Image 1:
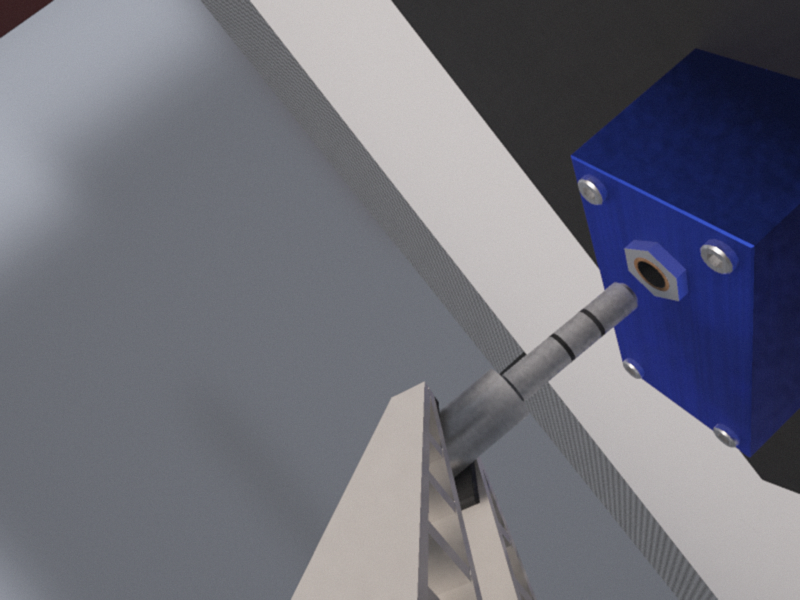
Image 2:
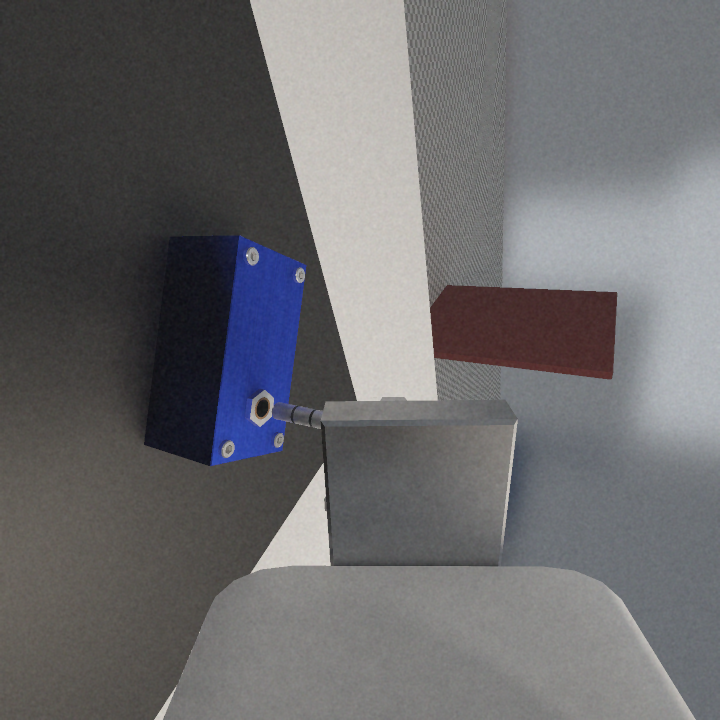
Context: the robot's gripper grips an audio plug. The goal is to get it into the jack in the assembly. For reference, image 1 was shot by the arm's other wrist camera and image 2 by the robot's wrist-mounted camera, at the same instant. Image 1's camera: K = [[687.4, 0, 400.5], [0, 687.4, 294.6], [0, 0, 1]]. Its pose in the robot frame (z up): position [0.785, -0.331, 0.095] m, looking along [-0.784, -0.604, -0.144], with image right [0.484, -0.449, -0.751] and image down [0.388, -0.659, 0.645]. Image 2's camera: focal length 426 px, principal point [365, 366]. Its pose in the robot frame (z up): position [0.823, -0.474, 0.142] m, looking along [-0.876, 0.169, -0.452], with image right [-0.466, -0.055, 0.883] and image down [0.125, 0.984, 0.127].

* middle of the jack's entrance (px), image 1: [651, 274]
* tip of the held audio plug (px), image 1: [628, 292]
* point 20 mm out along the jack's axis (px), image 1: [576, 342]
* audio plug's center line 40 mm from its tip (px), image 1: [468, 425]
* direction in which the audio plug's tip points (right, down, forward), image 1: [0.78, -0.62, 0.11]
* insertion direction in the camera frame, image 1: [0.75, -0.64, 0.14]
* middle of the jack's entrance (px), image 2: [262, 408]
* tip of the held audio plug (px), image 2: [275, 410]
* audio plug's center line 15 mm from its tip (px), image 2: [309, 417]
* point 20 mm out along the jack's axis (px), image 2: [306, 417]
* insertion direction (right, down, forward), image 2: [-0.88, -0.13, 0.45]
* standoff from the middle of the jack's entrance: 6 mm
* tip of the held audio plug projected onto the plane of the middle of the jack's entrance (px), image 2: [263, 407]
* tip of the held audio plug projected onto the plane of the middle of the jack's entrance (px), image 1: [649, 273]
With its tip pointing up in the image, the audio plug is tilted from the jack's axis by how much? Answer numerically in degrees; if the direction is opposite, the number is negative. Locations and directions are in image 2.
0
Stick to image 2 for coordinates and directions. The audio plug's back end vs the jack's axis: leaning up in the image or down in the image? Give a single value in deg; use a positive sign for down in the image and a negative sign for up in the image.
0
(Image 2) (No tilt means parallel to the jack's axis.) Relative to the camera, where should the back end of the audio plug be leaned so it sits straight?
Toward the camera
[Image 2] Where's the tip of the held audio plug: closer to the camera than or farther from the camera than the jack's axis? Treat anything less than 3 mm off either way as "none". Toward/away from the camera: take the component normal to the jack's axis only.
none
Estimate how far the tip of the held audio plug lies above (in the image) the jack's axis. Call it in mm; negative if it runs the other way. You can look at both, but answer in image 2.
0
